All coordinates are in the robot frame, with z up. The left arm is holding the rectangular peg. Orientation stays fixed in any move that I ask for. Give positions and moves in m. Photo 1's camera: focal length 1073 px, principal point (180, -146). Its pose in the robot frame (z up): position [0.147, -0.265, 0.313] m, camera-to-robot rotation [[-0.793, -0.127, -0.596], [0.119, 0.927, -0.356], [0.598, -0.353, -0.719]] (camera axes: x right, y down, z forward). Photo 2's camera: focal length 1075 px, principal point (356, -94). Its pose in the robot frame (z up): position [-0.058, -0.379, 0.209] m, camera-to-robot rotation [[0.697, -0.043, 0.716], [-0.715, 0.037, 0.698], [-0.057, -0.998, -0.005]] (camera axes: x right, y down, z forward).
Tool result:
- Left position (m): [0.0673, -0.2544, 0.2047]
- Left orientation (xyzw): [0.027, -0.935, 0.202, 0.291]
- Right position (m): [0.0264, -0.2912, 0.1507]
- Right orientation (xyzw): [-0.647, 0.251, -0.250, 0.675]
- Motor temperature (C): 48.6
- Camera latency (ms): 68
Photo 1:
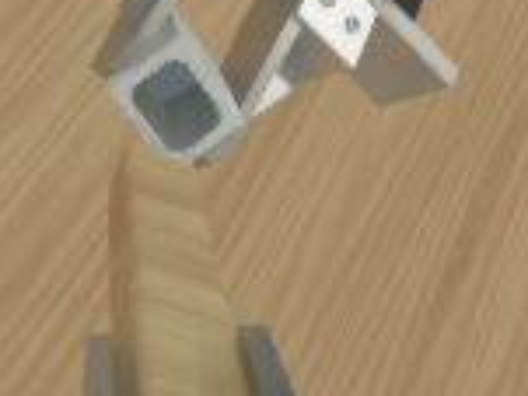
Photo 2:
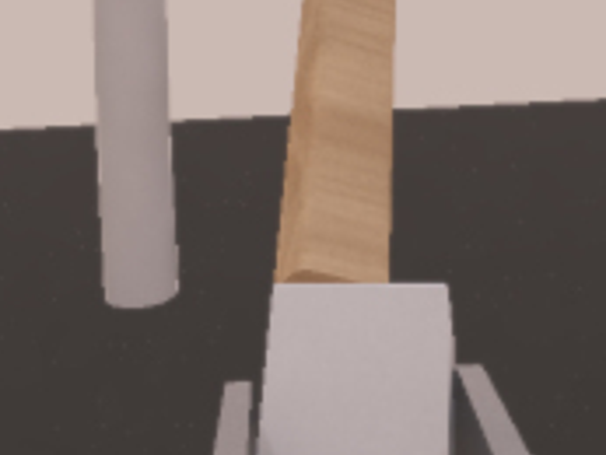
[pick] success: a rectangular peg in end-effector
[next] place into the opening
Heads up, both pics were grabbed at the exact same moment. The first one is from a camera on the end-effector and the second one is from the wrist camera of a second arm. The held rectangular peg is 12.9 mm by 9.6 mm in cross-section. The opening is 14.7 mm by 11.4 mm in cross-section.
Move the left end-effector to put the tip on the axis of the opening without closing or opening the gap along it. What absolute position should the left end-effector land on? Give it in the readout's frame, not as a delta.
[0.0649, -0.2639, 0.2114]
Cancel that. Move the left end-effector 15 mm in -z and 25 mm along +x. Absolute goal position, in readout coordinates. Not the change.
[0.0923, -0.2544, 0.1897]
